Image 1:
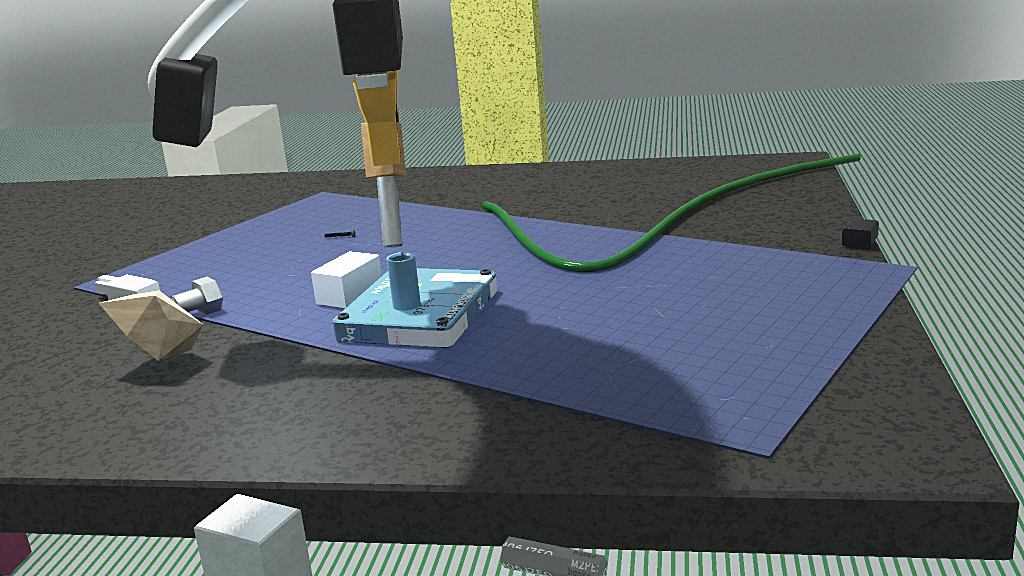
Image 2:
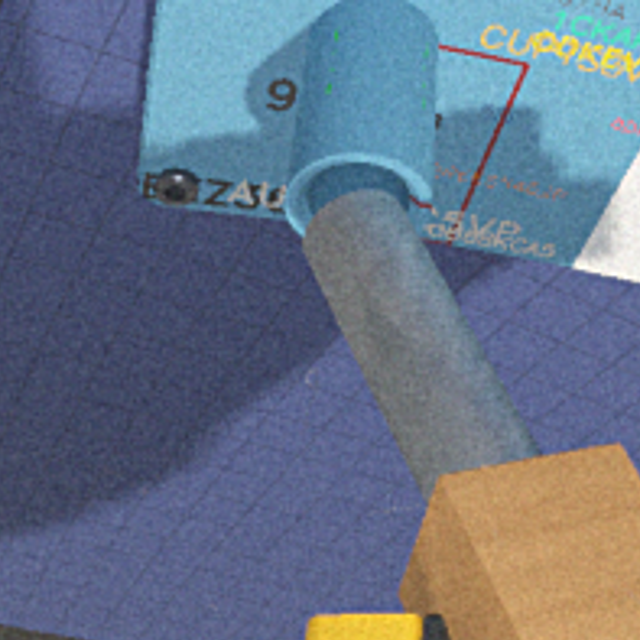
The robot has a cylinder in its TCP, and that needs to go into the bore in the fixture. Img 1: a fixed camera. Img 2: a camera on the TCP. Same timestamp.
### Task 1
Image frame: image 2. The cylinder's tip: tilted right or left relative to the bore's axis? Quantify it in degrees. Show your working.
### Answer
Tip at (350, 224)
30 mm back along its center line: (467, 448)
If it were straight, that would be at (333, 481)
The difference has a component of 132.4 px right
At about 11.8 px/mm, that's 132.4 / 11.8 = 11.2 mm
Its back end leans asin(11.2 / 30) = 22° that way, so its tip points left
Answer: 22 degrees left
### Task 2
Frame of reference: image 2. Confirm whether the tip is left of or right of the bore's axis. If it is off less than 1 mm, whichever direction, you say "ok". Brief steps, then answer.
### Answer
Tip at (350, 224), bore at (358, 205)
Gap along the axis ≈ 5.8 mm
Pushed straight in, it lands at (353, 183)
Its miss has a component of 6.3 px left
Scale that way ≈ 9.82 px/mm
Offset = 6.3 / 9.82 = 0.6 mm
Answer: ok
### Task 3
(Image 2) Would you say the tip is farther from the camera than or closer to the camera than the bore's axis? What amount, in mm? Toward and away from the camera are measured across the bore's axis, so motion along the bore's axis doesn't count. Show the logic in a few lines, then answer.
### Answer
Image 2: tip at (350, 224), bore at (358, 205)
Image 1: tip at (393, 247), bore at (400, 256)
Let g be the gap along the axis, d the offset away from image 2's camera, and s the offset to the right in image 2
s ≈ -0.6 mm
In image 2 it looks 1.9 mm out along the axis: 0.72 g + 0.7 d = 1.9
In image 1 it looks 5.6 mm out along the axis: 0.95 g - 0.09 d + 0.31 s = 5.6
Solving: g = 5.8 mm, d = -3.2 mm
Answer: 3.2 mm closer
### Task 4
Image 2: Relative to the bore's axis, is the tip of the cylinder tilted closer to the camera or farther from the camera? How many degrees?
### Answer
5 degrees farther
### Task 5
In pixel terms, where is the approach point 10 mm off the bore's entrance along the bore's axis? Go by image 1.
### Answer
(398, 239)
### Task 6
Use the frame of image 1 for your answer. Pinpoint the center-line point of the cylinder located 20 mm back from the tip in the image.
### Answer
(389, 209)
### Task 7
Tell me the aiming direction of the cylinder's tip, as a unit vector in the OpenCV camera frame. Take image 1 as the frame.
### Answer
[0.10, 0.99, -0.02]
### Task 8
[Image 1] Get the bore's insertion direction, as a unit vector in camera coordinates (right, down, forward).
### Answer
[0.08, 0.93, 0.36]
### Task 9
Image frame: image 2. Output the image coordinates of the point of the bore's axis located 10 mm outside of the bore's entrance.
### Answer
(352, 276)
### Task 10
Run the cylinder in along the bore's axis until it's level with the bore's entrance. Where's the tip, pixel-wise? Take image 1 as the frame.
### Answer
(394, 257)
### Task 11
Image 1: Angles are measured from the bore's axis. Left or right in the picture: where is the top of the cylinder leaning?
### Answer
Right
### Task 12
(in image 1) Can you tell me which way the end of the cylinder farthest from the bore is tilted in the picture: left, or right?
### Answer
Right
